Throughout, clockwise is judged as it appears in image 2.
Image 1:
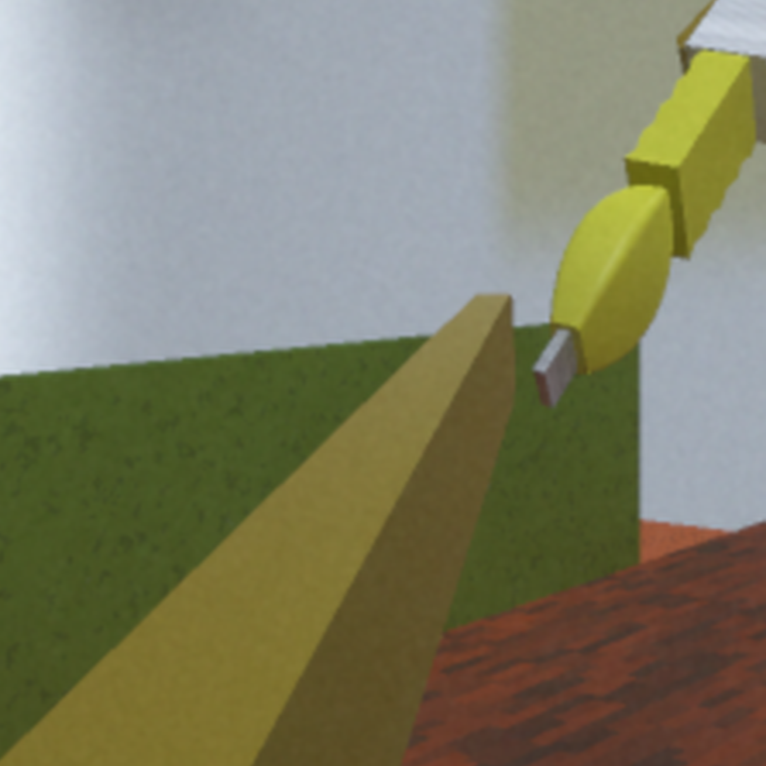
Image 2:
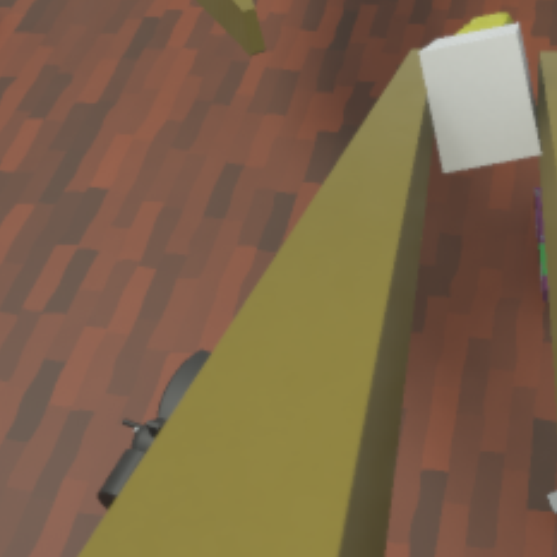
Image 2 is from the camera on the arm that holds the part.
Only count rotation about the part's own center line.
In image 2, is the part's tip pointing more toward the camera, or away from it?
Away
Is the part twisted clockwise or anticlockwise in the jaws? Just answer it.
Anticlockwise
